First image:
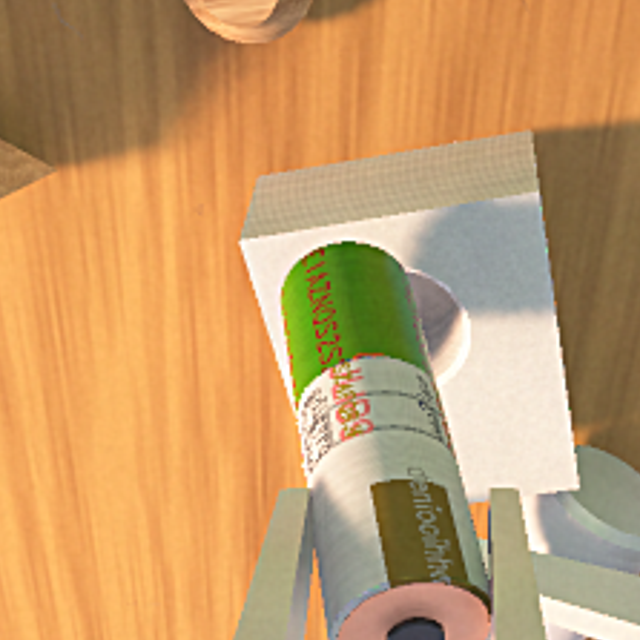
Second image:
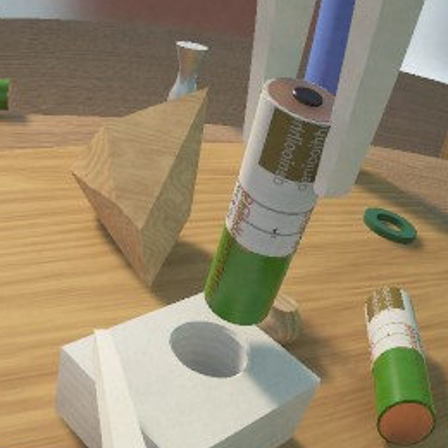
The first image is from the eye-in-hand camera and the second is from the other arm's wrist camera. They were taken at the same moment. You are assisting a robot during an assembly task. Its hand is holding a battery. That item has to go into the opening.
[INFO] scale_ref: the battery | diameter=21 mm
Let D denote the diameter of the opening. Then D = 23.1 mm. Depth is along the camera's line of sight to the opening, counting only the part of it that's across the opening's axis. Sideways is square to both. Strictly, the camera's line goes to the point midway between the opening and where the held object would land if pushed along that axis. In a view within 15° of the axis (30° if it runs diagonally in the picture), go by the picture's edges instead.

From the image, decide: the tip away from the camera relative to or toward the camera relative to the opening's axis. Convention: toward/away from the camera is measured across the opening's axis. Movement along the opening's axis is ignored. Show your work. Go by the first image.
The first image: tip at (346, 297), opening at (397, 334)
The second image: tip at (237, 299), opening at (211, 348)
Let g be the gap along the axis, d the offset away from the first image's camera, and s the offset to the right in the first image
s ≈ -9.1 mm
In the first image it looks -5.2 mm out along the axis: 0.51 g + 0.86 d + 0.04 s = -5.2
In the second image it looks 16.4 mm out along the axis: 0.79 g - 0.38 d - 0.48 s = 16.4
Solving: g = 9.7 mm, d = -11.4 mm
=> Toward
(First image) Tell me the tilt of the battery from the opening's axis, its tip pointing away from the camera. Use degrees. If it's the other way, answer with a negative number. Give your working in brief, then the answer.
Tip at (346, 297)
50 mm back along its center line: (391, 519)
If it were straight, that would be at (320, 487)
The difference has a component of 29.0 px away from the camera
At about 5.99 px/mm, that's 29.0 / 5.99 = 4.8 mm
Its tail end leans asin(4.8 / 50) = 6° that way, so its tip points toward the camera
=> -6
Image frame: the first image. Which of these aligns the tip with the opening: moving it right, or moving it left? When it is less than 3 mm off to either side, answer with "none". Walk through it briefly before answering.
Tip at (346, 297), opening at (397, 334)
Gap along the axis ≈ 9.8 mm
Pushed straight in, it lands at (350, 268)
Its miss has a component of 53.8 px left
Scale that way ≈ 5.93 px/mm
Offset = 53.8 / 5.93 = 9.1 mm
=> Right
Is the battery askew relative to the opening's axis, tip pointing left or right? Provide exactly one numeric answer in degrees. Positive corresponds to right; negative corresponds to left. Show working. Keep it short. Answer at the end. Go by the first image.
Tip at (346, 297)
50 mm back along its center line: (391, 519)
If it were straight, that would be at (320, 487)
The difference has a component of 73.6 px right
At about 7.68 px/mm, that's 73.6 / 7.68 = 9.6 mm
Its tail end leans asin(9.6 / 50) = 11° that way, so its tip points left
=> -11
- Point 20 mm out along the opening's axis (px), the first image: (393, 398)
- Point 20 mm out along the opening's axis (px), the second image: (227, 293)
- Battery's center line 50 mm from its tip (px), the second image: (285, 167)
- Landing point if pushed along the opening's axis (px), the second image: (229, 324)
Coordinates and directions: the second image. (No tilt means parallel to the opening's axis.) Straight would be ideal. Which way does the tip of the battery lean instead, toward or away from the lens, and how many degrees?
Away from the lens, 12°
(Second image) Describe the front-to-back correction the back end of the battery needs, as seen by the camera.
Leaning away from the camera
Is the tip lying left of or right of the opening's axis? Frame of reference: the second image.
Right
